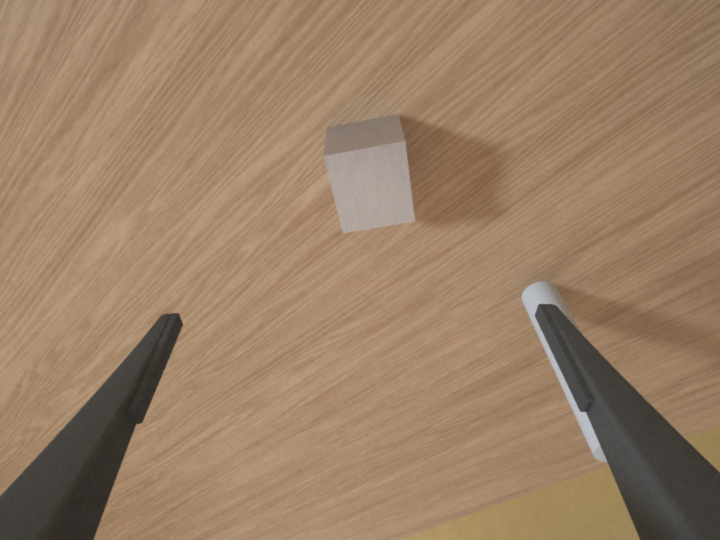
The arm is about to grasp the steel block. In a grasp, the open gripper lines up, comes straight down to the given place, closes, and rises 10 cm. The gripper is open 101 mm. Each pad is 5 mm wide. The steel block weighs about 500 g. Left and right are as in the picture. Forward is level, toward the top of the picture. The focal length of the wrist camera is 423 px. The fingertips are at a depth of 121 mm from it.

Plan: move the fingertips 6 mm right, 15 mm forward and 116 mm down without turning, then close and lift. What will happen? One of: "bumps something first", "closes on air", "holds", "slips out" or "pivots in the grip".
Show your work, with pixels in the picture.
Open fingertips: (260, 119) and (472, 114)
Their height above the table: 24 mm
Way in: clear.
Between the pads: nothing. They close 5 mm to the side of it.
Answer: closes on air
